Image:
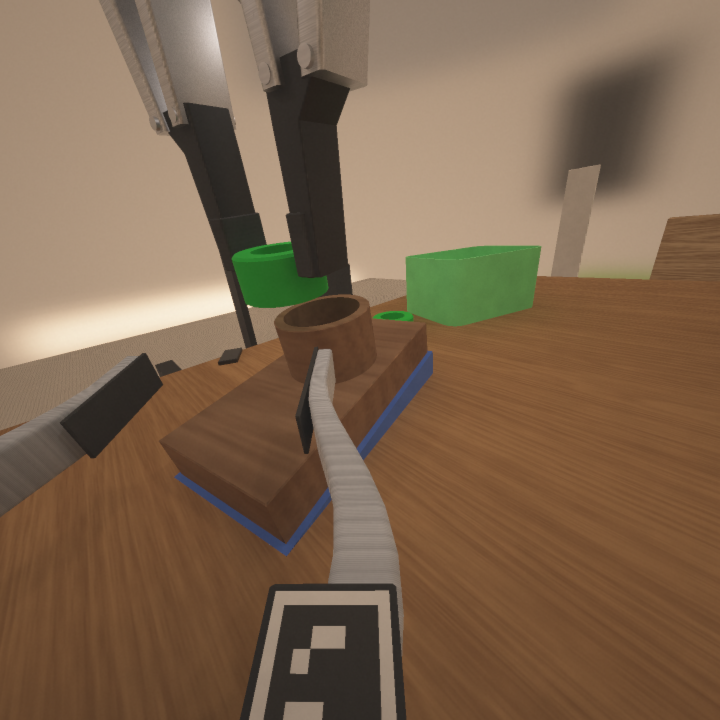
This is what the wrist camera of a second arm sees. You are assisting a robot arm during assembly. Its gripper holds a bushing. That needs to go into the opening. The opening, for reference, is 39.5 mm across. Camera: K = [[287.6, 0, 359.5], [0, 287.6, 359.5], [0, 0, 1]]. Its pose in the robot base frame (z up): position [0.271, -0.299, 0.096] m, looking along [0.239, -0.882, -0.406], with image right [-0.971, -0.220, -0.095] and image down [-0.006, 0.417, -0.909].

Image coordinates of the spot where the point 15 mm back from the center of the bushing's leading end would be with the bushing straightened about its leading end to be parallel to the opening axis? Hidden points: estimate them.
[278, 260]
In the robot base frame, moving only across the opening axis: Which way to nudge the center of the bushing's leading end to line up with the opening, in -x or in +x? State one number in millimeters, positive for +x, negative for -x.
-11.4
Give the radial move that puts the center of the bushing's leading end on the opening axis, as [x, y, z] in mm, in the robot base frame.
[-11.4, -8.3, 1.4]
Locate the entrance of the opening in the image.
[321, 310]
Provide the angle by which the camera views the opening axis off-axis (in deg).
71°
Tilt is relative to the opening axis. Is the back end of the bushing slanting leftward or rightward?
It slants rightward.
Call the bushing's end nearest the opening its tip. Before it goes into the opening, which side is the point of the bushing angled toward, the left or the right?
It's angled toward the left.
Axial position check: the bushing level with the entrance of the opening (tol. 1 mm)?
No
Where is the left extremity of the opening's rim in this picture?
[283, 319]
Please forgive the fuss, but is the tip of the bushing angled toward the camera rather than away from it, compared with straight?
No
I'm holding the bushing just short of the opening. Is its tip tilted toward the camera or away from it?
Away from the camera.
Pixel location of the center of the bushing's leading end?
[287, 292]
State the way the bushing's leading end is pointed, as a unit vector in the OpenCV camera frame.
[0.10, 0.85, 0.51]
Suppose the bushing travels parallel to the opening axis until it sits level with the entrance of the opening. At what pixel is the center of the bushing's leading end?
[294, 318]
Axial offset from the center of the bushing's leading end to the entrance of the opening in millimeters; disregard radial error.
13.1 mm
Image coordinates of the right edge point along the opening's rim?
[358, 301]
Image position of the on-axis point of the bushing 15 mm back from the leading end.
[279, 260]
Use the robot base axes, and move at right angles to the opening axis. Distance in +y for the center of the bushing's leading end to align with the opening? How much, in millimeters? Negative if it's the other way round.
-8.3
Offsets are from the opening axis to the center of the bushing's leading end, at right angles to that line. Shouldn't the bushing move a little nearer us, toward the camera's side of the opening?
No
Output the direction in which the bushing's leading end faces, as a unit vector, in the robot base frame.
[0.02, -0.12, -0.99]
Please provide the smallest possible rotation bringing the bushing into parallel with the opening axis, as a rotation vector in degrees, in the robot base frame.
[0, 4, 0]
